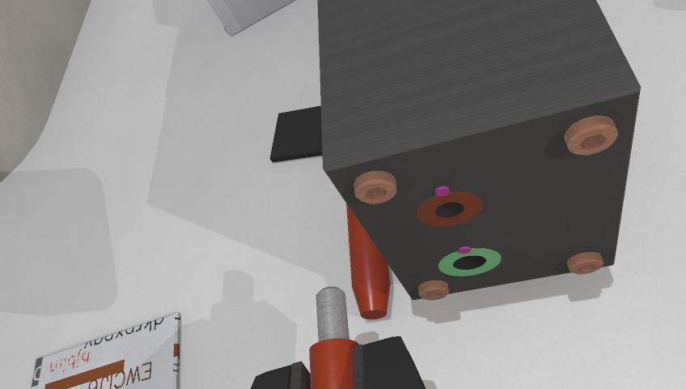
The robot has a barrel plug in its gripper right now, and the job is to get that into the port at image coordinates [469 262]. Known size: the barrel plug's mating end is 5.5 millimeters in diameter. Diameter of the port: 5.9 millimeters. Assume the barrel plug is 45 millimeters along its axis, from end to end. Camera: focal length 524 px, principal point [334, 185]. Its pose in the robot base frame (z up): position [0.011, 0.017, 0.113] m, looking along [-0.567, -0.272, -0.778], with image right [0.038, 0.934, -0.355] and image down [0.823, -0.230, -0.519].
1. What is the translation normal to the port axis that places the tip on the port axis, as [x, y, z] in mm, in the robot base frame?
[0.0, 26.0, -2.2]

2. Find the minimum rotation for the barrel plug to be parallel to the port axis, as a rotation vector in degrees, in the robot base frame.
[0, 3, -3]

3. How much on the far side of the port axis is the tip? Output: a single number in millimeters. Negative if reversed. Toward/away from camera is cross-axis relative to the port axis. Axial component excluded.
3.3

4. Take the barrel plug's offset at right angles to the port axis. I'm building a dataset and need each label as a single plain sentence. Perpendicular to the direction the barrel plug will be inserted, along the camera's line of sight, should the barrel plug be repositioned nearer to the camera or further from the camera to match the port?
It should be repositioned nearer to the camera.

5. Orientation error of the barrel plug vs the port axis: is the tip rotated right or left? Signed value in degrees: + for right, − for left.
-2.5

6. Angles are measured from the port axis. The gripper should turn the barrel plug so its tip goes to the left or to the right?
So the tip goes to the right.

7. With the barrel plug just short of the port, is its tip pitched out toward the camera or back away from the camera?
Back away from the camera

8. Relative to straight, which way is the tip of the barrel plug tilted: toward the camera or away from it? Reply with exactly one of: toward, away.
away

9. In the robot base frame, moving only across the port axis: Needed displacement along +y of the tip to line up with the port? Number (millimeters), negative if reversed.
26.0

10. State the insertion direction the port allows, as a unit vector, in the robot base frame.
[-1.00, 0.00, 0.00]

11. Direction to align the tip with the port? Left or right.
right

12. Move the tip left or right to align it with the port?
right

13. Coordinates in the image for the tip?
[330, 291]

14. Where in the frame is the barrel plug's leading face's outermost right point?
[340, 289]

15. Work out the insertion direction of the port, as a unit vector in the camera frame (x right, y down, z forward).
[-0.04, -0.82, 0.57]

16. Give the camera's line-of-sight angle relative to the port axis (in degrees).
65.3

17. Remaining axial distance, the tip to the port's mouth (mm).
1.5 mm

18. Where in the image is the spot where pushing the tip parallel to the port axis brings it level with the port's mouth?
[330, 284]

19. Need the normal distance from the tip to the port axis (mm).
26.0

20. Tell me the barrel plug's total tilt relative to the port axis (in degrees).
4.2
